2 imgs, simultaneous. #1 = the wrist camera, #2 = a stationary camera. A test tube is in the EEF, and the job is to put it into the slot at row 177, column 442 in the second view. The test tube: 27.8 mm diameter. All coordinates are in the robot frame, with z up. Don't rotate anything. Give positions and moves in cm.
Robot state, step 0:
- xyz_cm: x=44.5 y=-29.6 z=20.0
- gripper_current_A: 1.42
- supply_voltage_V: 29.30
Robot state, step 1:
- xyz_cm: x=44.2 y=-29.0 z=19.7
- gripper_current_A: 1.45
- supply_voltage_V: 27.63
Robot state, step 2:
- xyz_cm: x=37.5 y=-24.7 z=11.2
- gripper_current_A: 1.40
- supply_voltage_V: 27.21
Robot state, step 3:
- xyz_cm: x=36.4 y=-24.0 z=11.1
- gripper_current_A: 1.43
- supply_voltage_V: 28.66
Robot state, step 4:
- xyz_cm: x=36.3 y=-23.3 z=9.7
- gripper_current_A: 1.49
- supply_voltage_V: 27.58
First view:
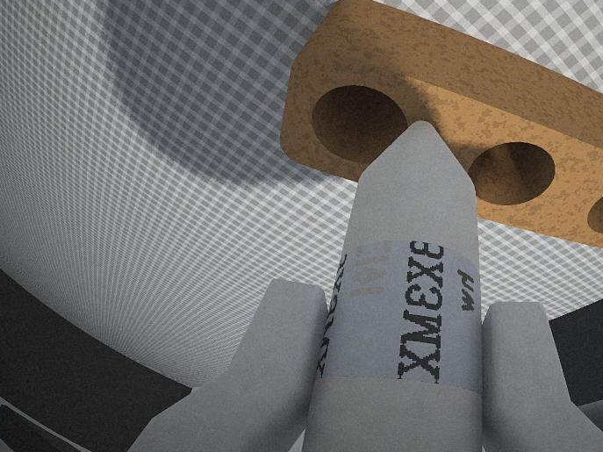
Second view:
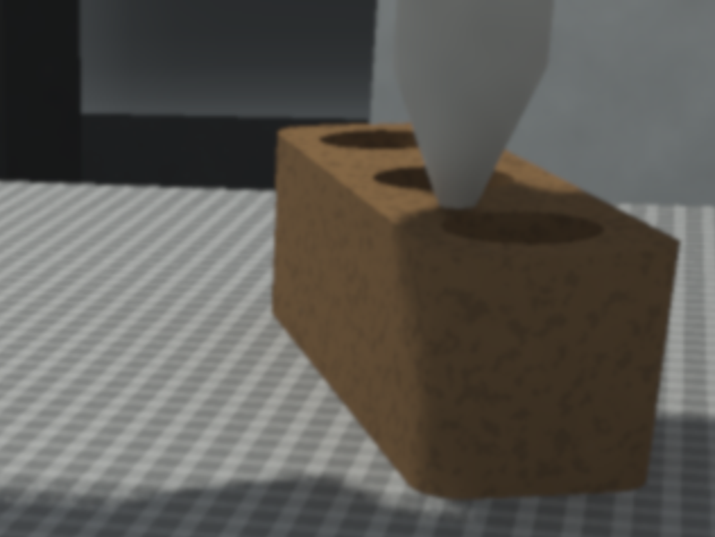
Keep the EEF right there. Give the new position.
x=36.3 y=-23.3 z=9.7
